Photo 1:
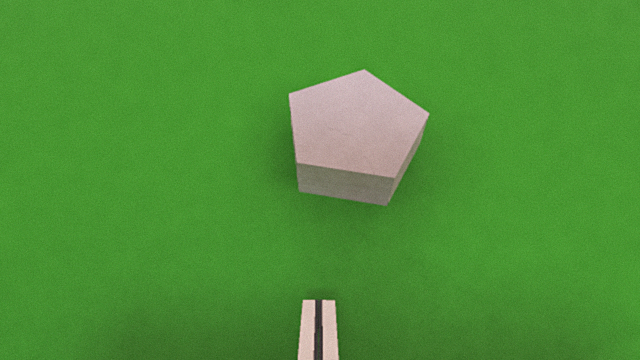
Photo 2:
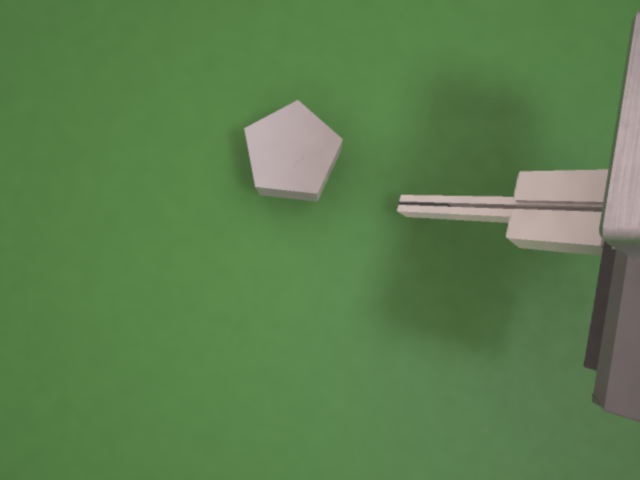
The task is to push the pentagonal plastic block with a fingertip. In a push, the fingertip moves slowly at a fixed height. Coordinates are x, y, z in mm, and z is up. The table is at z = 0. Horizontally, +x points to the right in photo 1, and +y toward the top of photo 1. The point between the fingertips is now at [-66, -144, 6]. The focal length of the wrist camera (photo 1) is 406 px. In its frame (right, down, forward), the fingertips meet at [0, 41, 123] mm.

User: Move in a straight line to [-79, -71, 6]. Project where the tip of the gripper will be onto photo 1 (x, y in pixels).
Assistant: [286, 130]

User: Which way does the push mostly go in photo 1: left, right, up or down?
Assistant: up

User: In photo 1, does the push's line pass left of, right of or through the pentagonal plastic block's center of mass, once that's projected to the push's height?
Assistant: Left of it

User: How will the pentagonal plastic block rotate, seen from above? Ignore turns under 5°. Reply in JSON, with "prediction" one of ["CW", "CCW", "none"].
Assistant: {"prediction": "CW"}

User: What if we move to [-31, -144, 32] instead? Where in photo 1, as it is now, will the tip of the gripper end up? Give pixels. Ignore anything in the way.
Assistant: [460, 285]

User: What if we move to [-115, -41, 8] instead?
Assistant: [209, 77]

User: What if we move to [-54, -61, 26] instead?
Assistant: [351, 76]
